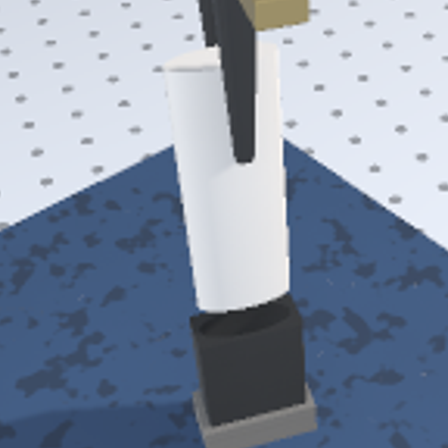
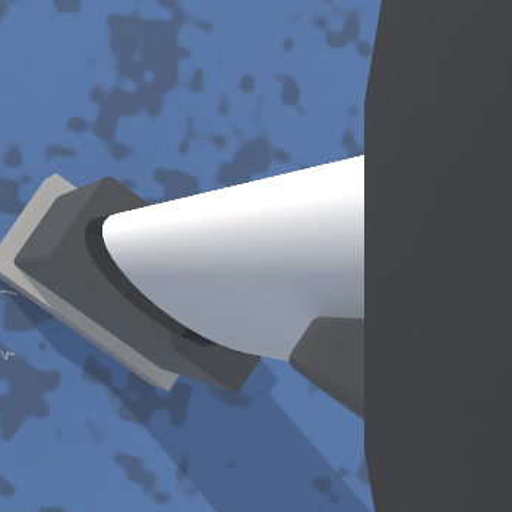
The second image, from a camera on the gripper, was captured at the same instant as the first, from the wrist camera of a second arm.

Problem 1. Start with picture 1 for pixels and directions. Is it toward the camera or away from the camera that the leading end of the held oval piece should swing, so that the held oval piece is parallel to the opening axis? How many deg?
0°
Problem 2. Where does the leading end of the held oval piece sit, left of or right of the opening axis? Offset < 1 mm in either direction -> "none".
none
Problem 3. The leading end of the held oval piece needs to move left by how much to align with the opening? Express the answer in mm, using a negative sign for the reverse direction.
0.2
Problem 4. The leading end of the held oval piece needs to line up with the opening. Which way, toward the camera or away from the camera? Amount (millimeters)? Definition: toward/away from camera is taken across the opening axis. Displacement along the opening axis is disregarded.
0.0 mm
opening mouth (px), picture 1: [245, 320]
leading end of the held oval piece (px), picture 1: [244, 295]
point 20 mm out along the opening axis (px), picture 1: [241, 269]
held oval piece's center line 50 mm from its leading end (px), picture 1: [230, 151]
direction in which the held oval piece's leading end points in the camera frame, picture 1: [0.02, 0.67, 0.74]
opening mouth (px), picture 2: [172, 284]
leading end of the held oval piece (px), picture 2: [192, 284]
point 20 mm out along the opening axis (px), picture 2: [219, 286]
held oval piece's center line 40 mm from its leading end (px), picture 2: [325, 287]
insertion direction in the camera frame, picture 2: [-0.14, 0.00, 0.99]
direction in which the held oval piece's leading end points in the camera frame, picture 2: [-0.15, 0.00, 0.99]
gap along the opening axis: 10.0 mm
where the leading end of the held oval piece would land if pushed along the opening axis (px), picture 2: [170, 283]
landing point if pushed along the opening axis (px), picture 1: [246, 320]
